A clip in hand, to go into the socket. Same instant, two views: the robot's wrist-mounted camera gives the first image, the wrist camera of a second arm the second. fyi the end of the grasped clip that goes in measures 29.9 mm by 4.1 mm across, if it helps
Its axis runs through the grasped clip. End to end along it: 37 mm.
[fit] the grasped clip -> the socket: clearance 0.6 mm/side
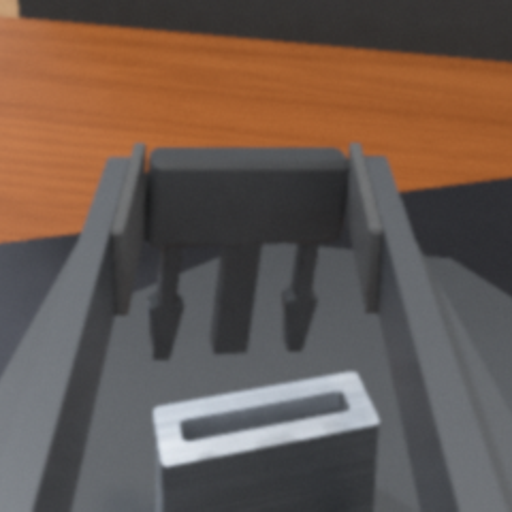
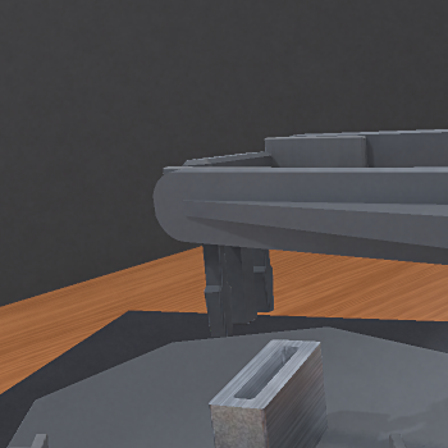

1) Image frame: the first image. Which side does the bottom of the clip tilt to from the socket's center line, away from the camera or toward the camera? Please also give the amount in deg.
Toward, 3 deg
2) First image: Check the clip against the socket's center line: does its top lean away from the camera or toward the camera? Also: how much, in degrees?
Away, 3 deg
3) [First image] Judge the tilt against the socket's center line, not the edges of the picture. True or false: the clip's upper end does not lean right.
false
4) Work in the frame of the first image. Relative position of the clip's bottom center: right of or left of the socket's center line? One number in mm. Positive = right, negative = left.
-6.8
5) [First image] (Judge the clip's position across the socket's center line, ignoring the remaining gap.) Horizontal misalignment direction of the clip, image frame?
left
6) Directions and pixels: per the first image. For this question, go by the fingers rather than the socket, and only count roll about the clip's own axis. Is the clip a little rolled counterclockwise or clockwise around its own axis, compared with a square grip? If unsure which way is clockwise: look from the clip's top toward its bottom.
Counterclockwise
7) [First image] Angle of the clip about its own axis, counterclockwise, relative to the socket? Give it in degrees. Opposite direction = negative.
0
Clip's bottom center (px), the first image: (227, 348)
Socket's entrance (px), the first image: (265, 415)
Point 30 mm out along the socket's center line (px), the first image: (267, 275)
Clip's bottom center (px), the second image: (244, 322)
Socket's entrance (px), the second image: (268, 370)
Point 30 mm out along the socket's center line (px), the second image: (254, 249)
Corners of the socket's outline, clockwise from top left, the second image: (281, 345), (300, 346), (253, 399), (231, 397)
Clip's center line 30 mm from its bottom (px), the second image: (232, 189)
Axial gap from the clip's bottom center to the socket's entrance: 14.8 mm
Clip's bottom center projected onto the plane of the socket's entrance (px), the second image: (251, 381)
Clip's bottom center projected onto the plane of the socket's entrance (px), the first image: (228, 415)
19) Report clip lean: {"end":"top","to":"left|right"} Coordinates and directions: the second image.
{"end":"top","to":"right"}
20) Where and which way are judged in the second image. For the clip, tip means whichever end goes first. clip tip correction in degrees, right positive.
2
